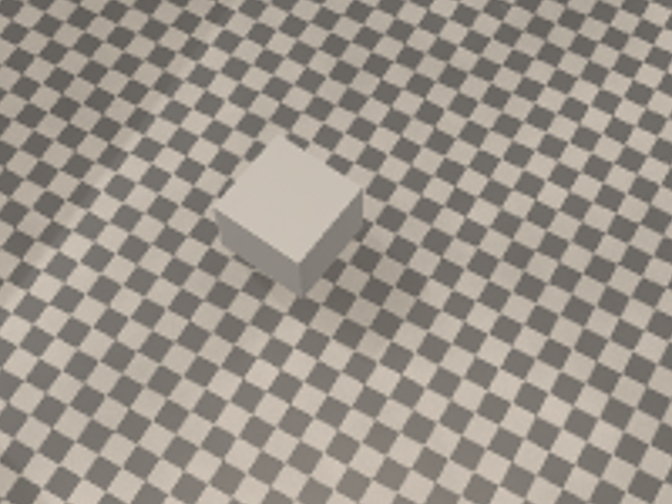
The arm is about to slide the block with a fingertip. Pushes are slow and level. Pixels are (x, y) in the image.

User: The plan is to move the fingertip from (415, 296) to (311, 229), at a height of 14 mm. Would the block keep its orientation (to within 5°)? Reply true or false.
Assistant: true
